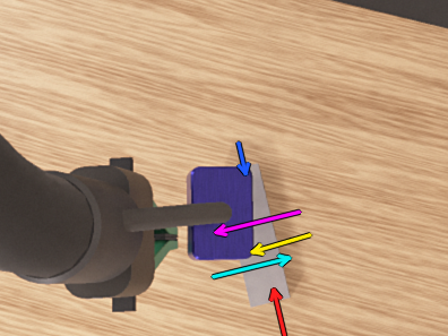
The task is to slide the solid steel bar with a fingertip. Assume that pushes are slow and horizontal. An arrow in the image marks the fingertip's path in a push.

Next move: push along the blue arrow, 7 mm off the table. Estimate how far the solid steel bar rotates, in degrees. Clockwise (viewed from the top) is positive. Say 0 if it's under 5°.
0
